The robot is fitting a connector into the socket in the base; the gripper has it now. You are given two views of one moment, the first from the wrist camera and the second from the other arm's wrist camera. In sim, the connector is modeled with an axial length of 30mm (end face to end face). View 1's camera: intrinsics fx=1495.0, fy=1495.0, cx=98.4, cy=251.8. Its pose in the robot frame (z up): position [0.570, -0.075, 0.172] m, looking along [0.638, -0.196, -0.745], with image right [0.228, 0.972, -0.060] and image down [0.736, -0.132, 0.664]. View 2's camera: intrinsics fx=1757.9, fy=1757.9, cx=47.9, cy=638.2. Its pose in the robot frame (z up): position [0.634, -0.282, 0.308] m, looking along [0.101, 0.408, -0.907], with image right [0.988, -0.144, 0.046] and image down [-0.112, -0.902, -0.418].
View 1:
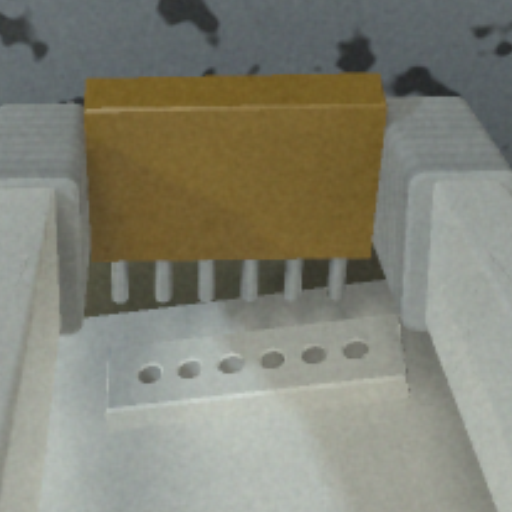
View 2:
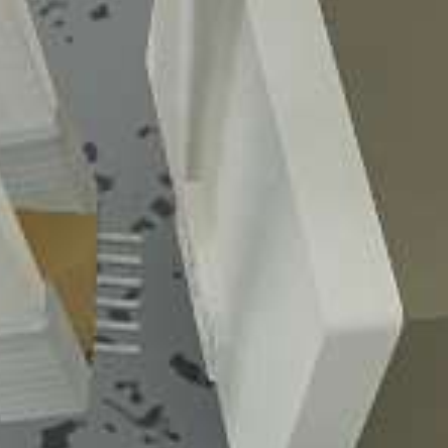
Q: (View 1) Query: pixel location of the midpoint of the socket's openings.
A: (251, 360)

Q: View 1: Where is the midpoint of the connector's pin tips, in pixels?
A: (227, 295)

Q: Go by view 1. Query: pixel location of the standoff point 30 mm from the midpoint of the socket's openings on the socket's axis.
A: (206, 171)

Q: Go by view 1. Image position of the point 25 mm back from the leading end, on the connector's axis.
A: (232, 126)

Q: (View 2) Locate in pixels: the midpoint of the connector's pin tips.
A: (139, 295)

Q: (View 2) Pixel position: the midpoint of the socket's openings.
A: (194, 281)

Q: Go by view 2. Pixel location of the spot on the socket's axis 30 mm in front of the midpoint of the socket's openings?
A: (33, 296)

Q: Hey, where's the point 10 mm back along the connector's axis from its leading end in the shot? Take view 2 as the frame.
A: (85, 291)

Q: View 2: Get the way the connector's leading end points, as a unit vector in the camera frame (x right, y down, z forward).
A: [1.00, 0.06, 0.02]

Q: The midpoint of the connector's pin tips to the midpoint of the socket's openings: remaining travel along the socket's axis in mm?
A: 10.3 mm

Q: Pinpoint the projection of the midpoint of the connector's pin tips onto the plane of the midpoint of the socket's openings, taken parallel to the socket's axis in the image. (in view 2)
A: (194, 289)

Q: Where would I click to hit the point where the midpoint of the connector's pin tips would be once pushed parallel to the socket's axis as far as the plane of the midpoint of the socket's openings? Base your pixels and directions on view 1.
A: (242, 356)

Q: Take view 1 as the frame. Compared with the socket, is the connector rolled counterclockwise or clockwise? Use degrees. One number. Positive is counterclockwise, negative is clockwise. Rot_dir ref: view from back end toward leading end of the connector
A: 2

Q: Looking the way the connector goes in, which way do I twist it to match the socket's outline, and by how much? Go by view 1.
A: Clockwise, 2°

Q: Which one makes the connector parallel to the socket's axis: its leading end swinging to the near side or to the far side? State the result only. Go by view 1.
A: near side

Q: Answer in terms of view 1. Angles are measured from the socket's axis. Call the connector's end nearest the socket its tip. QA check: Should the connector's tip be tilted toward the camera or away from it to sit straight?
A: The tip should be tilted 2° toward the camera.

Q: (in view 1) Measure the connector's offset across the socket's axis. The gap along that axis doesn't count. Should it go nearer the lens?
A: Yes

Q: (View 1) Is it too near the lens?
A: No

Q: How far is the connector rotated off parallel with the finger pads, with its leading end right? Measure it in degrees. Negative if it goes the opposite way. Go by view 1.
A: 0

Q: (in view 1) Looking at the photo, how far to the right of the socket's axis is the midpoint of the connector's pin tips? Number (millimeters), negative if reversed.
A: -0.9

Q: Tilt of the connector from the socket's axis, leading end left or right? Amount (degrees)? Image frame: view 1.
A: left, 11°
